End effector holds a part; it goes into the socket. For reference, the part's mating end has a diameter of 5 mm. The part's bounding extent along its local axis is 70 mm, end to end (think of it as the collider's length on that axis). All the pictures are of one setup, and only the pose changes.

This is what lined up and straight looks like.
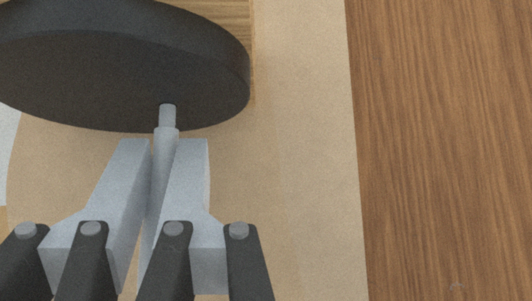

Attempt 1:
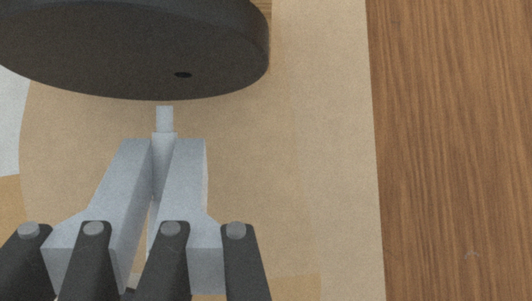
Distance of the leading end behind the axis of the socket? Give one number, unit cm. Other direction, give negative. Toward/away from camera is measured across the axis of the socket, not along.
0.12
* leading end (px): [164, 105]

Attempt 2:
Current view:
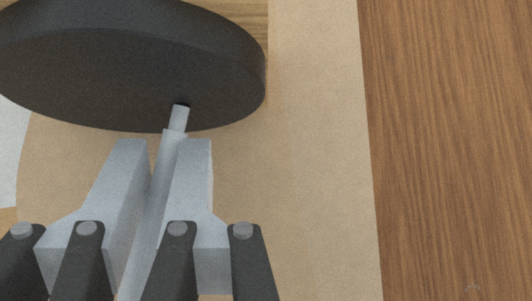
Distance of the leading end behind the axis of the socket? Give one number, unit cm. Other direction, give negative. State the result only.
-0.17
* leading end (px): [181, 106]

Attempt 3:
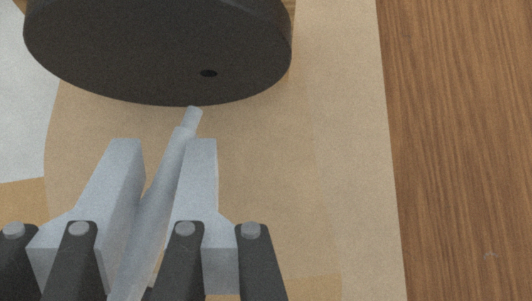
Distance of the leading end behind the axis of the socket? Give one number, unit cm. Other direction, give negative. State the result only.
0.08
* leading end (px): [195, 109]

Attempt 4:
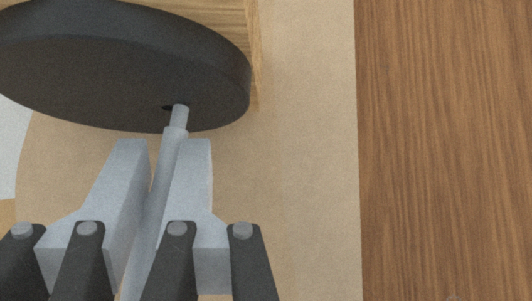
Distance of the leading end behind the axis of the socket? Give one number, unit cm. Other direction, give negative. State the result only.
-0.35
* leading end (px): [181, 107]

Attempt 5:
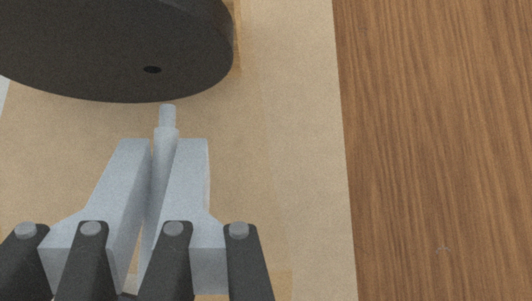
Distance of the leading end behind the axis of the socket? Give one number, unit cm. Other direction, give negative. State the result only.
0.08
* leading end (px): [167, 106]

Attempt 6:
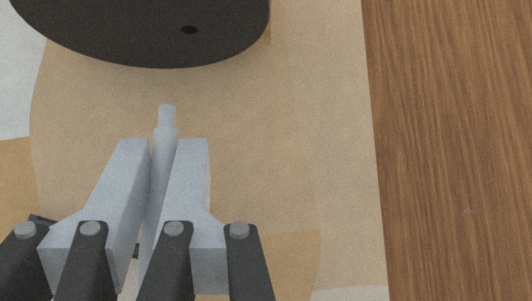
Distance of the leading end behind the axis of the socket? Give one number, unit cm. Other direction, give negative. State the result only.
0.26
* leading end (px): [167, 106]

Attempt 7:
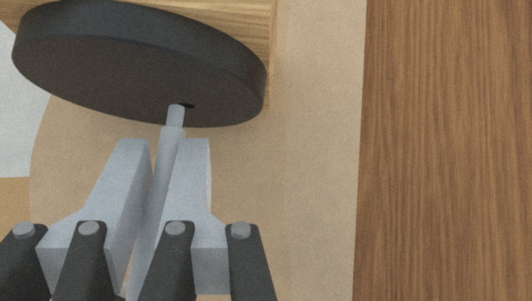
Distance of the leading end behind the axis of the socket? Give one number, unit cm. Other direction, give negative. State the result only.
-1.01
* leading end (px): [176, 107]
